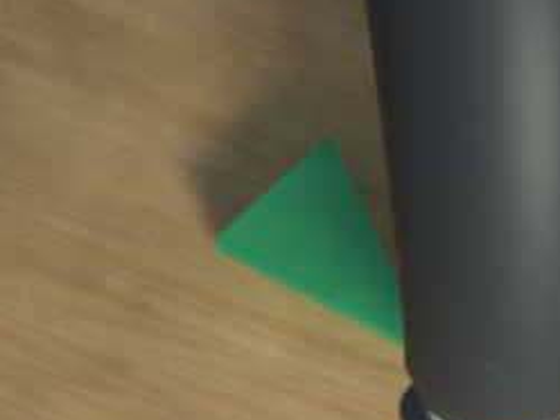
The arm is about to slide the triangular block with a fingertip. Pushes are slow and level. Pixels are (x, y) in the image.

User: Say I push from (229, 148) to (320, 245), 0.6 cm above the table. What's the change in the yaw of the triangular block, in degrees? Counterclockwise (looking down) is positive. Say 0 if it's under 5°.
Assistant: 0
